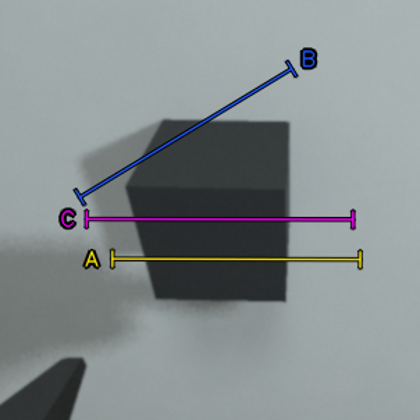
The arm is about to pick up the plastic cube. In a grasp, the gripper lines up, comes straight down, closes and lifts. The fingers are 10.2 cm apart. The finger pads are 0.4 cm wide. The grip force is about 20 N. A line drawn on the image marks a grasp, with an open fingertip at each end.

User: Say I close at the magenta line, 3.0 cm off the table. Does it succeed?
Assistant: Yes
